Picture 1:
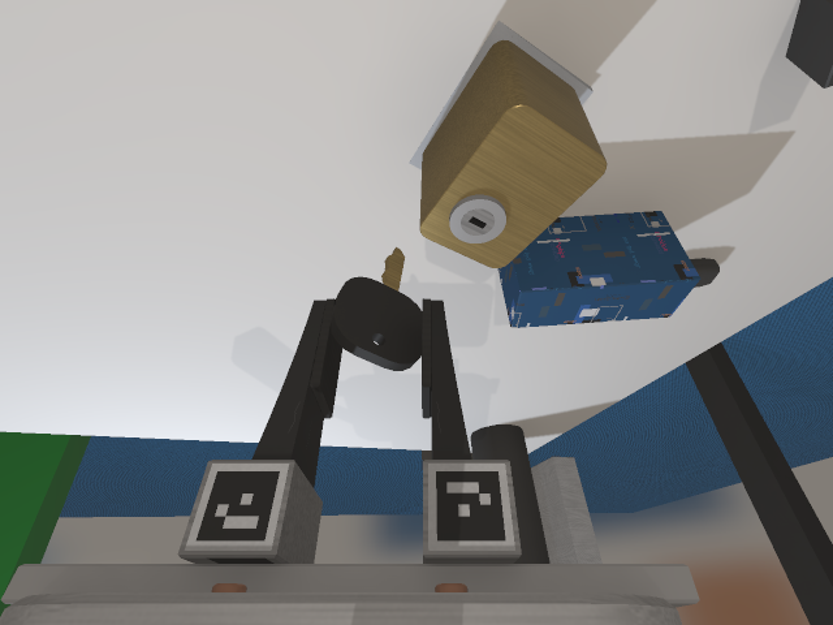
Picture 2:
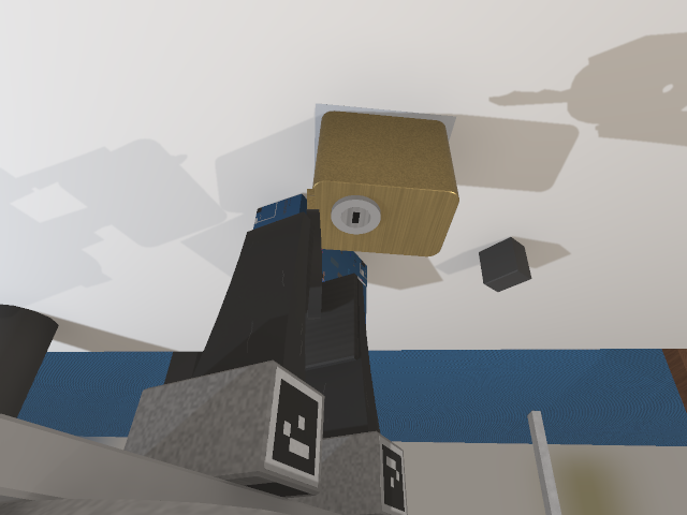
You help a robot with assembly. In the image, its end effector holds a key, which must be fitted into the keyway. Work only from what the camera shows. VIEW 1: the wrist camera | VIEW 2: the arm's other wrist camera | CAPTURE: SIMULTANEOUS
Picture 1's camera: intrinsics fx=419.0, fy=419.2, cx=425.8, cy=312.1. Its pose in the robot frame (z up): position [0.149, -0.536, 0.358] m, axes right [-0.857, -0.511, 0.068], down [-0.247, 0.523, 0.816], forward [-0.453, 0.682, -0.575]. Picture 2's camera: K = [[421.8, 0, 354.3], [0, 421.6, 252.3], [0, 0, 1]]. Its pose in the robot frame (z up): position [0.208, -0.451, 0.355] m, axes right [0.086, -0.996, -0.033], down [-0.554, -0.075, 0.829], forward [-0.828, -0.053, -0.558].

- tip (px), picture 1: [396, 250]
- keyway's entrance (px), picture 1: [477, 222]
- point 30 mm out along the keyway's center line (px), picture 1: [483, 285]
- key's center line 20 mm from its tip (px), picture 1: [388, 286]
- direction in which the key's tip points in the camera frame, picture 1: [0.07, -0.67, 0.74]
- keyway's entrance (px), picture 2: [355, 217]
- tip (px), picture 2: [310, 191]
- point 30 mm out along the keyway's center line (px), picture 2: [353, 276]
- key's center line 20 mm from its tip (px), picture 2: [311, 228]
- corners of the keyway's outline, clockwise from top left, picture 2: [353, 211], [360, 212], [358, 223], [351, 222]
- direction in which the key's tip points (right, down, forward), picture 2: [-0.10, -0.68, 0.72]
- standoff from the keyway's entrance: 11 mm
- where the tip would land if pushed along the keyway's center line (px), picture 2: [313, 170]
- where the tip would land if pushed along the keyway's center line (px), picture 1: [398, 229]
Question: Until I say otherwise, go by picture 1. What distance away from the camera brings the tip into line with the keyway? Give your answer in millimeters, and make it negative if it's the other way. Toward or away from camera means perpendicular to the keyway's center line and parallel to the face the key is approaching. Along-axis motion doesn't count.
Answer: -3
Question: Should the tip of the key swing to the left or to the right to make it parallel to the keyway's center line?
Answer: left
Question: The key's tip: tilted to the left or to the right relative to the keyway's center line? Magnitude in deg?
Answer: 3 degrees right
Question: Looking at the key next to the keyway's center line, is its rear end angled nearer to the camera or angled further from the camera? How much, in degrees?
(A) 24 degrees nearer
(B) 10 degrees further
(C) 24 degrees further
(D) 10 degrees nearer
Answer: D
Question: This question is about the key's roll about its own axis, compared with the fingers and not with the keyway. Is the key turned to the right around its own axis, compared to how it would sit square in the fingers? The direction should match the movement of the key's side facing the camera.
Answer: yes
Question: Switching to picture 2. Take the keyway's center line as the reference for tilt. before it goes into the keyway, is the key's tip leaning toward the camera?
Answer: no
